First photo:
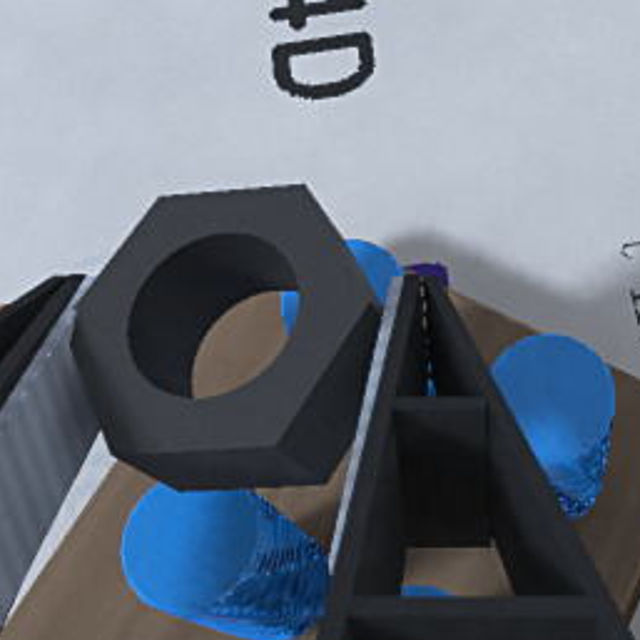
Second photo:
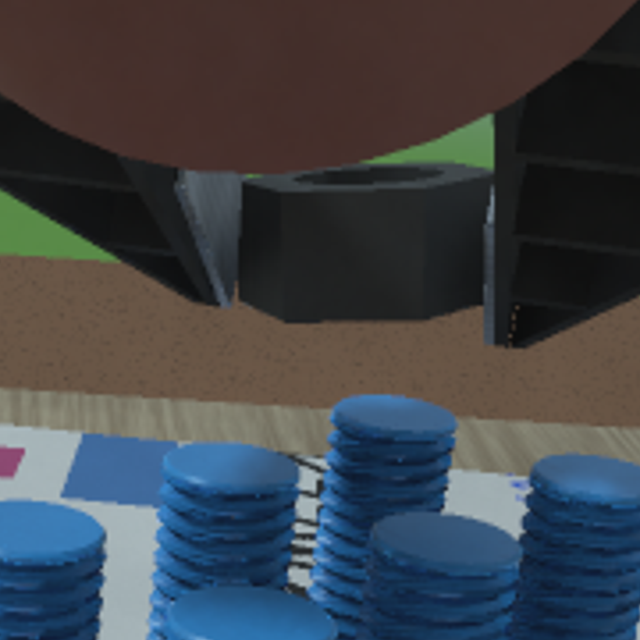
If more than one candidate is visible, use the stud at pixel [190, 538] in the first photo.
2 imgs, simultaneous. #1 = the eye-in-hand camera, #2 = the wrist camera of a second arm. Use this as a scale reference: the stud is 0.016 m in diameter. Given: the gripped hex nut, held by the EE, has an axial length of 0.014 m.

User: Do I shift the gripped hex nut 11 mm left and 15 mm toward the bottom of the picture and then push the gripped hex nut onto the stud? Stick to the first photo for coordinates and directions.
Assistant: No. Tilt the gripped hex nut's back end 8 deg right and 2 deg toward the bottom of the picture, pivoting on its leading end. Then make that move, and slide it straight on.
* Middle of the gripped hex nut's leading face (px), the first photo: (268, 363)
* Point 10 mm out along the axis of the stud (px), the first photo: (160, 521)
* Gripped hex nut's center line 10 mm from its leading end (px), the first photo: (228, 326)
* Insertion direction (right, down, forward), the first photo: [0.00, 0.44, 0.90]
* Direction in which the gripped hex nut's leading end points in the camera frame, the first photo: [0.14, 0.47, 0.87]
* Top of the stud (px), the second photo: (232, 462)
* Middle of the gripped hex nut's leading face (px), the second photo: (368, 301)
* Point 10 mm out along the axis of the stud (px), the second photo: (242, 374)
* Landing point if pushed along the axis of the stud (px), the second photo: (349, 440)
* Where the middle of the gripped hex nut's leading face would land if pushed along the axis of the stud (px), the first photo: (302, 407)
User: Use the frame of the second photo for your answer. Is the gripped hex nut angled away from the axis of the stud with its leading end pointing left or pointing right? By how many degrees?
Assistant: Right, 8 deg
